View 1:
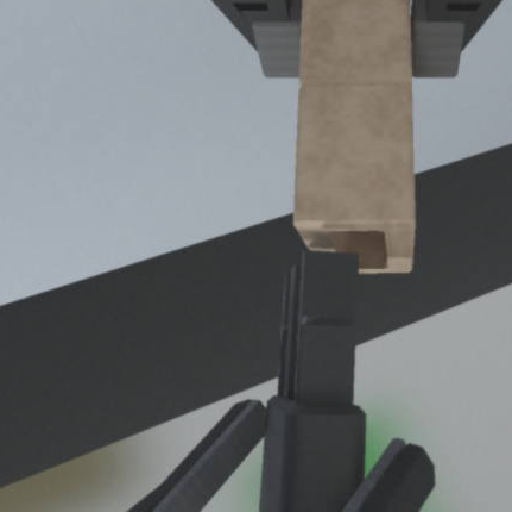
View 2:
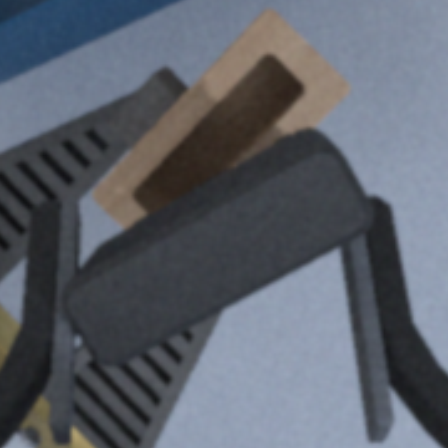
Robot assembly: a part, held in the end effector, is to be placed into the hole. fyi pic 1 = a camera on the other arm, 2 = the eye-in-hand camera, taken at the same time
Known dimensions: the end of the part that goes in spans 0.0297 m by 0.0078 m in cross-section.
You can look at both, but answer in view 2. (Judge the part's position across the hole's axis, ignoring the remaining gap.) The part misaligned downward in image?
Yes

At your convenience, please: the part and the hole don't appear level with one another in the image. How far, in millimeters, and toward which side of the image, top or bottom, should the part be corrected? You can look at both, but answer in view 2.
Toward the top, 8.0 mm

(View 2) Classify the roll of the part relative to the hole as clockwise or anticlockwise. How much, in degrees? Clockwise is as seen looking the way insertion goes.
Clockwise, 16°

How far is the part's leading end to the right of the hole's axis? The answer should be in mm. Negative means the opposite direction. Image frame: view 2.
1.5

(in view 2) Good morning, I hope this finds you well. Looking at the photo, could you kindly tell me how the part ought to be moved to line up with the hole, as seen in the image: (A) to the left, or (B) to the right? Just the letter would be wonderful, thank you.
A

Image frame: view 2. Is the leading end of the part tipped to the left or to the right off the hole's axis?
Left

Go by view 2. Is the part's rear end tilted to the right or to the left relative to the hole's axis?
Right

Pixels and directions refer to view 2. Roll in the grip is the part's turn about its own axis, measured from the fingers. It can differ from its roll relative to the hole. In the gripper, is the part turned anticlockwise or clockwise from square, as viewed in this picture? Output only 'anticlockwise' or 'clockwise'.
anticlockwise
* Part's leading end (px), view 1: (318, 264)
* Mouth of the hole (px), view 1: (361, 252)
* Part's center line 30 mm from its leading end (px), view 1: (307, 472)
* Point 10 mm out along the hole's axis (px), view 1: (361, 313)
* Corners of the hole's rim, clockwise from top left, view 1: (326, 231), (384, 230), (388, 268), (344, 269)
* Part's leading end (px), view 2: (223, 200)
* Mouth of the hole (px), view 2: (216, 144)
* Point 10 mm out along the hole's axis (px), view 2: (210, 150)
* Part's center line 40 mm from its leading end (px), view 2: (213, 253)
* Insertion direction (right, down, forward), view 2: [0.18, -0.20, 0.96]
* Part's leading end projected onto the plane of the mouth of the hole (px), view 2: (225, 197)
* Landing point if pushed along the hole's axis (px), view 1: (318, 246)
